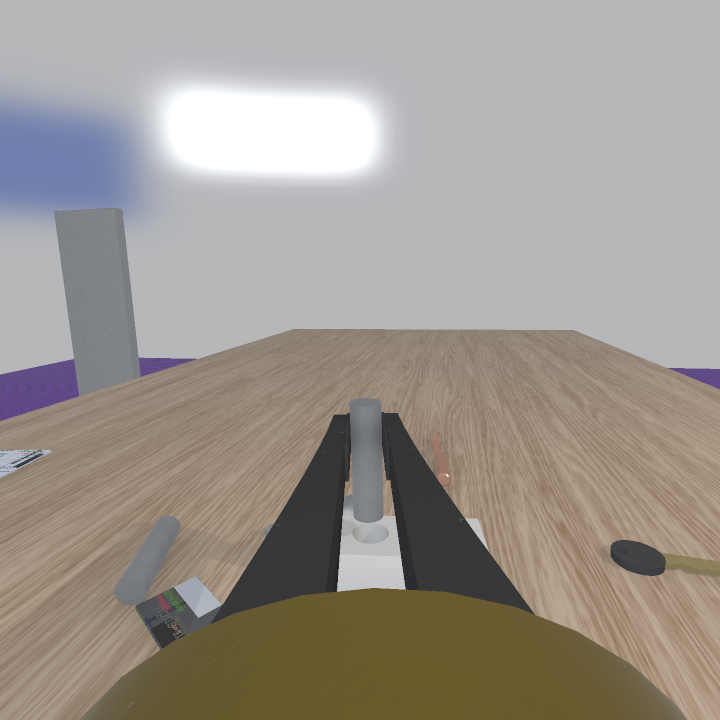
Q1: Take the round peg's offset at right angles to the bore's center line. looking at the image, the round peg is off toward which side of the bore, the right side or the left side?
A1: the left side
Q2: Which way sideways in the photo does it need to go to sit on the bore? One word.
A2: right
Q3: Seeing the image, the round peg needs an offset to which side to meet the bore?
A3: The right
